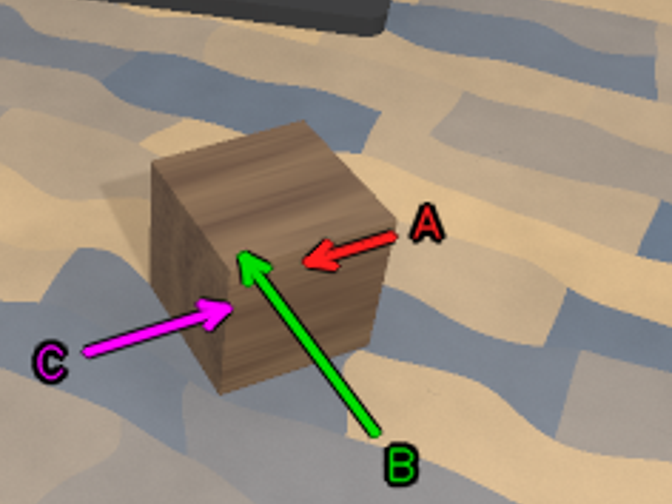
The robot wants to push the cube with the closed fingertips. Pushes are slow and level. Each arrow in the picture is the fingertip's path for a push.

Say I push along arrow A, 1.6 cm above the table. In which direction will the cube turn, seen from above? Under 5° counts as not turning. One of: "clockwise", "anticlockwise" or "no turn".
no turn
